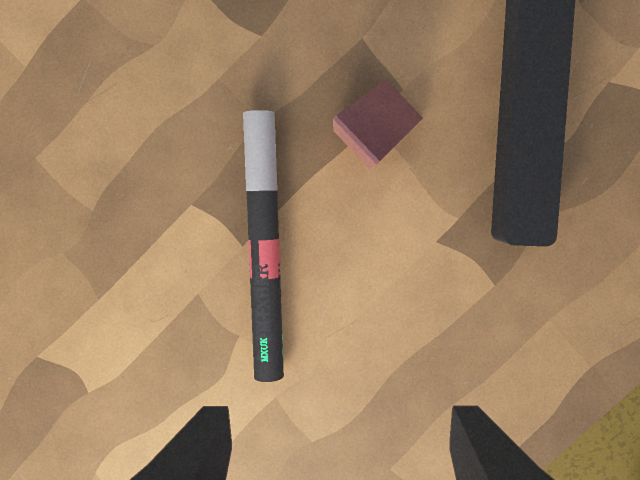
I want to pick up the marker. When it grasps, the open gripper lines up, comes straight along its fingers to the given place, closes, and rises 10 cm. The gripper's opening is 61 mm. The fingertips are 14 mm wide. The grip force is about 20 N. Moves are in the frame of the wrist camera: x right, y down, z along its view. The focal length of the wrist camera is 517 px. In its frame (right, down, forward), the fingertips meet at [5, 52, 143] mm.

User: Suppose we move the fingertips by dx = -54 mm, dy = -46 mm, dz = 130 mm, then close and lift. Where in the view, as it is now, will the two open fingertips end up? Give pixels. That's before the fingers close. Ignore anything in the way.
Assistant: [172, 250] and [286, 249]

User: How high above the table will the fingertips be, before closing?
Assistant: 8 mm

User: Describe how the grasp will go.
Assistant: It's held firmly, and lifts cleanly.

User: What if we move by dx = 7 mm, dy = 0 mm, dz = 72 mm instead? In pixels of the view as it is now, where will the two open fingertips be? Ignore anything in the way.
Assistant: [277, 364] and [424, 363]

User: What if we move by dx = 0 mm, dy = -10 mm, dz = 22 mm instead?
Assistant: [242, 370] and [433, 369]

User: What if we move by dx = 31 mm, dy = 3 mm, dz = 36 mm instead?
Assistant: [338, 398] and [515, 398]

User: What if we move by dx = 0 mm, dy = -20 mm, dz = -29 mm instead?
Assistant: [208, 382] and [483, 381]
